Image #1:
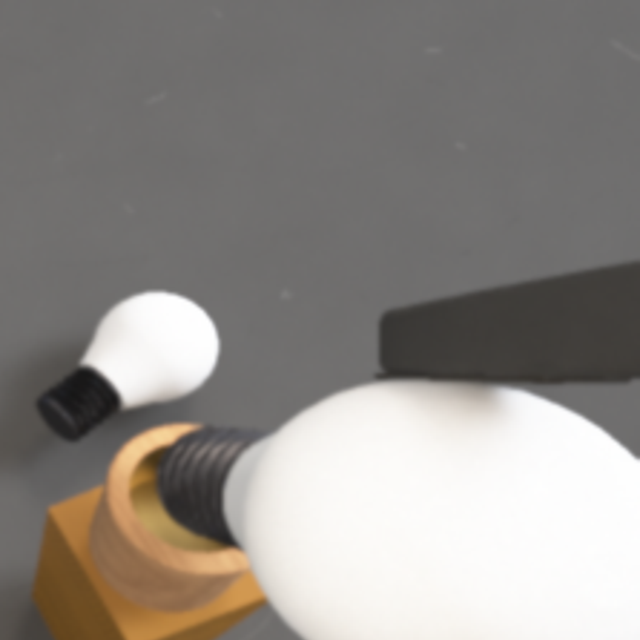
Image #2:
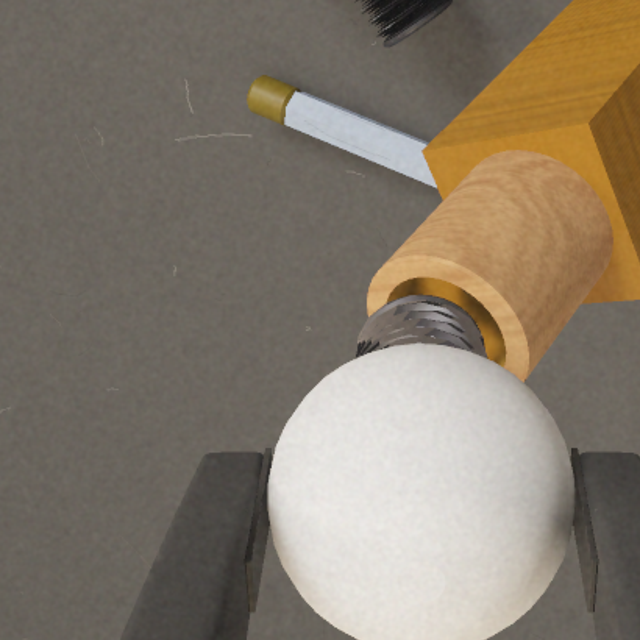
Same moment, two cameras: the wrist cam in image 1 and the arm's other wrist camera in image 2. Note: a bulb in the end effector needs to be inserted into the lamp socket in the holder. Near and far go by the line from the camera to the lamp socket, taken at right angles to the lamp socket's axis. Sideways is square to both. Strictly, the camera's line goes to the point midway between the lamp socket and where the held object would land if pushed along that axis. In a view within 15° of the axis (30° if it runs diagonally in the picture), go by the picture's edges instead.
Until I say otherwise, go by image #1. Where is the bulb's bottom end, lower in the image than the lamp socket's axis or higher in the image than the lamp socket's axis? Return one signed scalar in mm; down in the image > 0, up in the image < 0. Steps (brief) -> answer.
Leading end at (209, 480), lamp socket at (193, 495)
Gap along the axis ≈ 5.6 mm
Pushed straight in, it lands at (201, 493)
Its miss has a component of 1.7 px up in the image
Scale that way ≈ 6.45 px/mm
Offset = 1.7 / 6.45 = 0.3 mm
So: -0.3
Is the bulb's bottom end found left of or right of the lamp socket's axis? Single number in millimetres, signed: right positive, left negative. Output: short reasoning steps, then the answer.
Leading end at (209, 480), lamp socket at (193, 495)
Gap along the axis ≈ 5.6 mm
Pushed straight in, it lands at (201, 493)
Its miss has a component of 8.0 px right
Scale that way ≈ 7.2 px/mm
Offset = 8.0 / 7.2 = 1.1 mm
So: 1.1
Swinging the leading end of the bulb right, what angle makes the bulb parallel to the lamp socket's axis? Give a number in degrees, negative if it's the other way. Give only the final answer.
13
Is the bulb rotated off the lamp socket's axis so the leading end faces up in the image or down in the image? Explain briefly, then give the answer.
Leading end at (209, 480)
50 mm back along its center line: (577, 571)
If it were straight, that would be at (336, 295)
The difference has a component of 285.6 px down in the image
At about 11.55 px/mm, that's 285.6 / 11.55 = 24.7 mm
Its rear end leans asin(24.7 / 50) = 30° that way, so its leading end points up in the image
So: Up
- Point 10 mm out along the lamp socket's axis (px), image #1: (208, 472)
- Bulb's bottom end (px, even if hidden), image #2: (421, 352)
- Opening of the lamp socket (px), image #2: (444, 334)
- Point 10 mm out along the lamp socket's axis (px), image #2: (407, 379)
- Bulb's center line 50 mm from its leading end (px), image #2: (421, 569)
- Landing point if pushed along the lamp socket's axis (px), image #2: (441, 327)
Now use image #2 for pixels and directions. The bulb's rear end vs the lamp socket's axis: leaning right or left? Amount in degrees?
Right, 15 degrees
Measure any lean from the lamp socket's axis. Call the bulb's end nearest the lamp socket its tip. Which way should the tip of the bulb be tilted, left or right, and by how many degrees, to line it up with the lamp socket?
Right, 15 degrees
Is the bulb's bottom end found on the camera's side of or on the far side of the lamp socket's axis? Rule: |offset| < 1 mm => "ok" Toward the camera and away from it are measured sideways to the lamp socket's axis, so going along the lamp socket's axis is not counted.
ok
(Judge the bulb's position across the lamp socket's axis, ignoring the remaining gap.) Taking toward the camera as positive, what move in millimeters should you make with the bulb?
-0.7 mm
